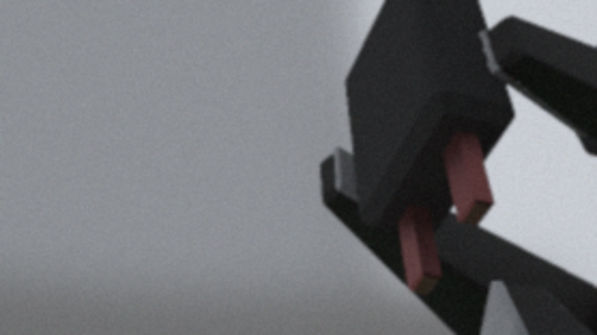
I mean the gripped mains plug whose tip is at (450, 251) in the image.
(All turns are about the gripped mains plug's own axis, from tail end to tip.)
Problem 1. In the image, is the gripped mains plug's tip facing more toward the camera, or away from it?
toward

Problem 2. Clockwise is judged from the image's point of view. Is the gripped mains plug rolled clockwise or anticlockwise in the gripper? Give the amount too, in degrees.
anticlockwise, 22 degrees
